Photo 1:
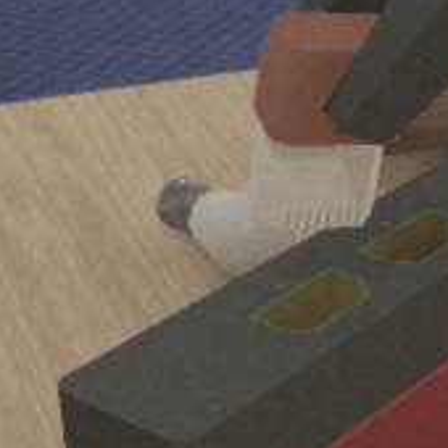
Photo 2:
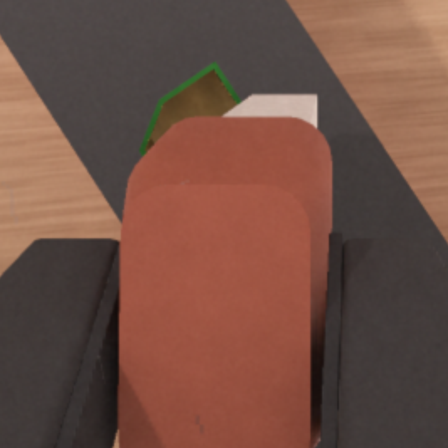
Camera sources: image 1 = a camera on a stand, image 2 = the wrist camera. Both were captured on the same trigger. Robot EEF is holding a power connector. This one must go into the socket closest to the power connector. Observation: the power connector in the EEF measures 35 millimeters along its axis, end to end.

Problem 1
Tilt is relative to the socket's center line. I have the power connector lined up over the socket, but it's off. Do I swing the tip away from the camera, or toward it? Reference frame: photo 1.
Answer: Toward the camera.
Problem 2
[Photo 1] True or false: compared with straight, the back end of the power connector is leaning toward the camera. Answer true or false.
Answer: true
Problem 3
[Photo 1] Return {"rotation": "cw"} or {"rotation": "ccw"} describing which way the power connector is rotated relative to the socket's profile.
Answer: {"rotation": "cw"}
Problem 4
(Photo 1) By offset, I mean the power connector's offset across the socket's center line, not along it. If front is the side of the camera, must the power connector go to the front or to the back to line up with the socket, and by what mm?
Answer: To the front, 3.6 mm.
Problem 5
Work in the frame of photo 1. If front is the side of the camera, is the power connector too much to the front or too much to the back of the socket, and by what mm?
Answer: Too much to the back, 3.6 mm.
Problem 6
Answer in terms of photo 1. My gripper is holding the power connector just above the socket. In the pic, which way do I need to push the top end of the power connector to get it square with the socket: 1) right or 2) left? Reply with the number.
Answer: 2
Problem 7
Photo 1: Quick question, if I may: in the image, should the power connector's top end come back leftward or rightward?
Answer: It should come back 9° leftward.
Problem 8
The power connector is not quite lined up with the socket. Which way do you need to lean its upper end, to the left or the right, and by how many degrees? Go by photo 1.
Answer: To the left, 9°
